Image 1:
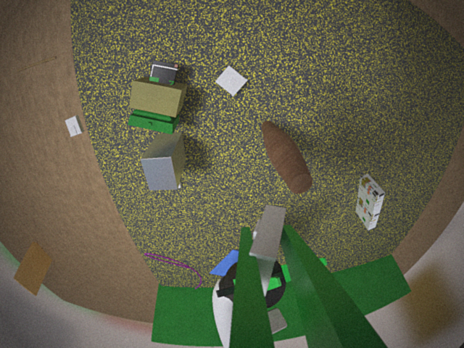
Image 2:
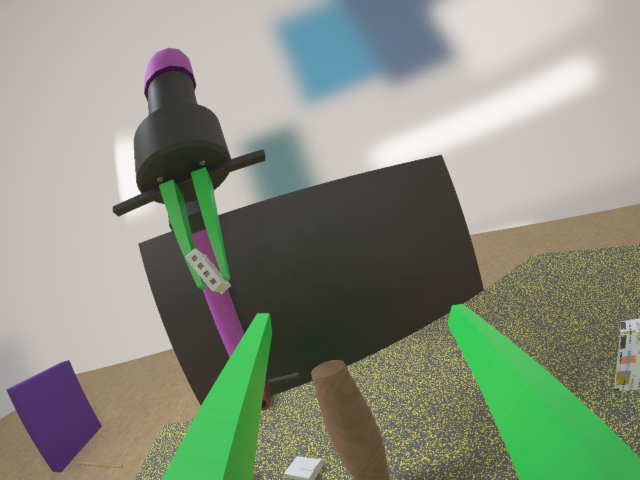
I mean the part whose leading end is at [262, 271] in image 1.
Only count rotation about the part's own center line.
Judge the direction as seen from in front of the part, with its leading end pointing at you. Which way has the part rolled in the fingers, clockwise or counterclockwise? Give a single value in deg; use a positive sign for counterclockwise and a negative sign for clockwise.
20
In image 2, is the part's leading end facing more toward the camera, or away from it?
toward
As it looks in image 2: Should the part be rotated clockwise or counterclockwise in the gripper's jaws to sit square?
clockwise
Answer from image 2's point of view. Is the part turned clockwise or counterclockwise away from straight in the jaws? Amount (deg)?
counterclockwise, 20°
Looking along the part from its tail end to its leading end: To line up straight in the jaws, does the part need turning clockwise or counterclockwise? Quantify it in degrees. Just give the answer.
counterclockwise, 20°
